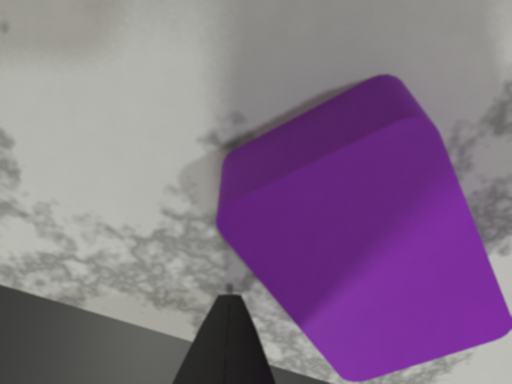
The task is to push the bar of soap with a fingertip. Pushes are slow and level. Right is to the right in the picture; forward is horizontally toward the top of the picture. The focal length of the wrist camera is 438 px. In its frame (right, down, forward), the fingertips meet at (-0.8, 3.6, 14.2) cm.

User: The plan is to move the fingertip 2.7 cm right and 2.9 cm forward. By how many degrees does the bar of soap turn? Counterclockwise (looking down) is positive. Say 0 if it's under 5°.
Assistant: -14
